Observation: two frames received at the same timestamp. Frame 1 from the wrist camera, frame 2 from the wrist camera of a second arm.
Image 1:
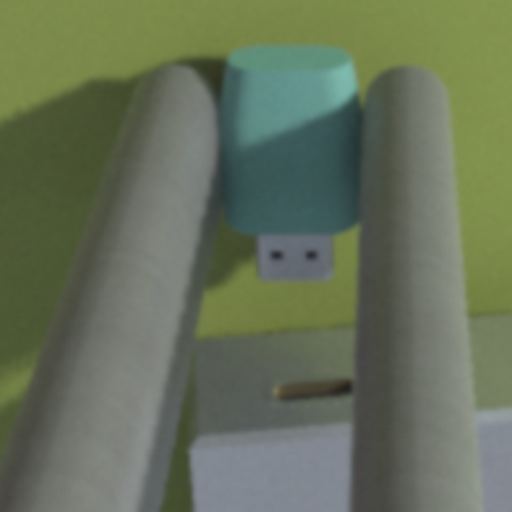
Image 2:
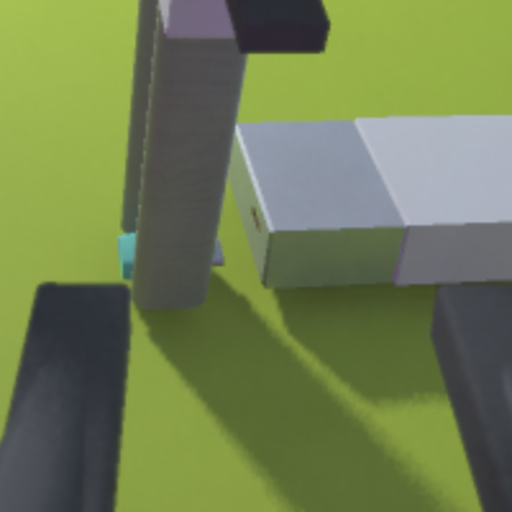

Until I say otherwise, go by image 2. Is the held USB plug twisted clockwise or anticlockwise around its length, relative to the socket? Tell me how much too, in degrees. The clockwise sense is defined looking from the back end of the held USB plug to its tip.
clockwise, 8°
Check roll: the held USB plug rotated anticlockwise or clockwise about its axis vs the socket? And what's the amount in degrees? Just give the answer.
clockwise, 8°
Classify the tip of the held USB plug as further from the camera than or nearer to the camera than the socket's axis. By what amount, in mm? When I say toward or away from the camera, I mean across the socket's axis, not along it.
further, 5 mm
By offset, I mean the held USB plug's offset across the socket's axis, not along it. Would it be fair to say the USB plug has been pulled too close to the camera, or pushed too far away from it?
pushed
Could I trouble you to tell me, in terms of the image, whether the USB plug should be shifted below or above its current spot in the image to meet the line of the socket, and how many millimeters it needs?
Above, 8 mm
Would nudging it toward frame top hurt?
No
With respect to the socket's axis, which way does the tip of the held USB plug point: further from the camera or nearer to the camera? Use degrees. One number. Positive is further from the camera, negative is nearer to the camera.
-1
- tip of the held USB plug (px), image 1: (295, 275)
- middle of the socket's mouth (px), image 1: (316, 390)
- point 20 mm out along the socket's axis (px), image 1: (311, 224)
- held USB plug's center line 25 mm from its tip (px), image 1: (289, 60)
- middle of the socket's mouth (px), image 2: (256, 218)
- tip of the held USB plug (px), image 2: (221, 252)
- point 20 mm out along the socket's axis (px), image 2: (175, 221)
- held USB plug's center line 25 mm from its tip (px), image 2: (121, 257)
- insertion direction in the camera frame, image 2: [0.98, -0.03, 0.18]
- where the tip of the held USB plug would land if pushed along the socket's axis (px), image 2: (252, 251)
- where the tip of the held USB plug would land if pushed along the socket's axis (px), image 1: (297, 337)
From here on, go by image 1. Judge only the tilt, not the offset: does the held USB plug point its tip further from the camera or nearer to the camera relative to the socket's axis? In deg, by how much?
nearer, 1°
